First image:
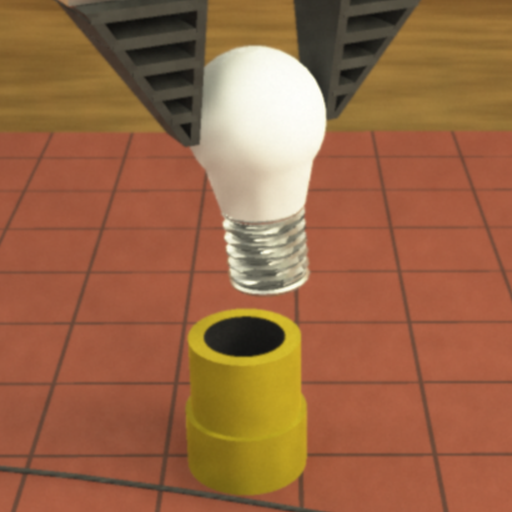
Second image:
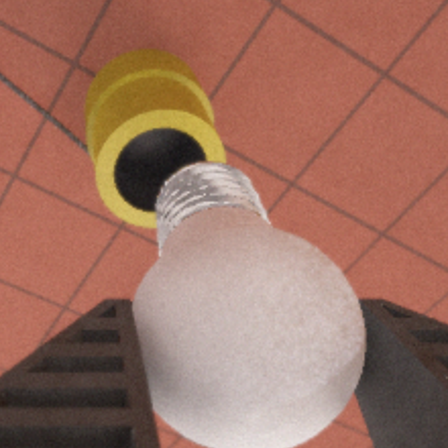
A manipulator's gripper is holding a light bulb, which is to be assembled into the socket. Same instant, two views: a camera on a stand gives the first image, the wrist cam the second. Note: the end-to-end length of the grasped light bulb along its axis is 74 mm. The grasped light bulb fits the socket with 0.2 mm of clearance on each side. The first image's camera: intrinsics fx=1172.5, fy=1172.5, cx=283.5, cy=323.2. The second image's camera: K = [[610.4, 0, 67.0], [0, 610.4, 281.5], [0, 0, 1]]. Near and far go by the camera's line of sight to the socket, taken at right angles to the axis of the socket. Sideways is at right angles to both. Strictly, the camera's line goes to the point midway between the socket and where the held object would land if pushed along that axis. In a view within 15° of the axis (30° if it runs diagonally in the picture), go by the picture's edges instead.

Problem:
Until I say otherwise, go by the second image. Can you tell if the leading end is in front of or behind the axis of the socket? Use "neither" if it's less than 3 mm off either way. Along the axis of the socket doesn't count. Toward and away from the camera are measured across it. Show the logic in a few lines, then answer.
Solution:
The second image: leading end at x=204, y=205, socket at x=160, y=172
The first image: leading end at x=269, y=279, socket at x=244, y=336
Let g be the gap along the axis, d the offset away from the second image's camera, and s the offset to the right in the second image
s ≈ 8.4 mm
In the second image it looks 11.4 mm out along the axis: 0.46 g + 0.89 d - 0.05 s = 11.4
In the first image it looks 17.8 mm out along the axis: 0.87 g - 0.34 d + 0.37 s = 17.8
Solving: g = 18.4 mm, d = 3.8 mm
=> Behind
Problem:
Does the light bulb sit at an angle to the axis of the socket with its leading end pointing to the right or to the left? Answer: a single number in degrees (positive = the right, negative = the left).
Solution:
+2
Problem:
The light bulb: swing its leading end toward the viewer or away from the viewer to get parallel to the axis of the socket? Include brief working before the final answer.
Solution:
If it were straight, the light bulb would be seen about 32° from end-on
It's seen about 28° from end-on
Its tail end leans 32 - 28 = 4° toward the viewer, so its leading end points away from the viewer
=> Toward
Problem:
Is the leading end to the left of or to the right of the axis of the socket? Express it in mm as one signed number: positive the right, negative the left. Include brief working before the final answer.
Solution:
Leading end at x=204, y=205, socket at x=160, y=172
Gap along the axis ≈ 18.4 mm
Pushed straight in, it lands at x=192, y=173
Its miss has a component of 30.5 px to the right
Scale that way ≈ 3.65 px/mm
Offset = 30.5 / 3.65 = 8.4 mm
=> +8.4
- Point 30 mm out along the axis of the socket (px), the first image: x=242, y=252
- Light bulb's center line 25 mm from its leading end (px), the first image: x=262, y=206
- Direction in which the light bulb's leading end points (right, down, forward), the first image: [0.08, 0.87, 0.49]
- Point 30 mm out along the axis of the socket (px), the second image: x=175, y=228
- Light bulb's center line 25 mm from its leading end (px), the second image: x=218, y=256
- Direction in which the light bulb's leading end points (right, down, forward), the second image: [0.06, -0.56, 0.83]
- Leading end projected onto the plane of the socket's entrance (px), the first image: x=270, y=329
